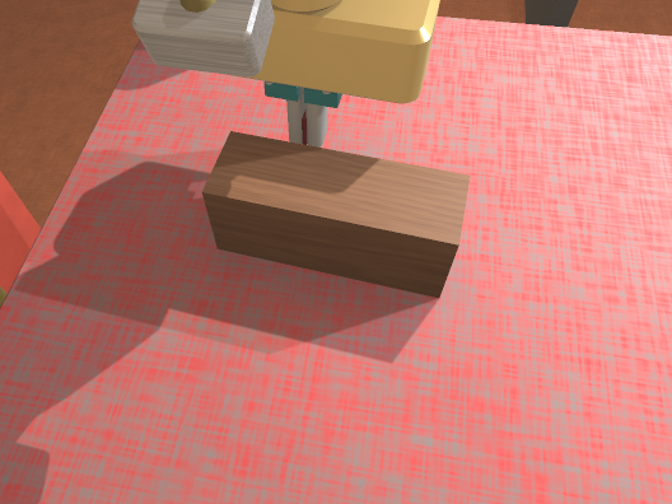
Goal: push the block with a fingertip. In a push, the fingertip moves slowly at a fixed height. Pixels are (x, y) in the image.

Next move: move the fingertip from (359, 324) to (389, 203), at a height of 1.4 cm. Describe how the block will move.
It slides, and turns counterclockwise by about 40° (seen from above).
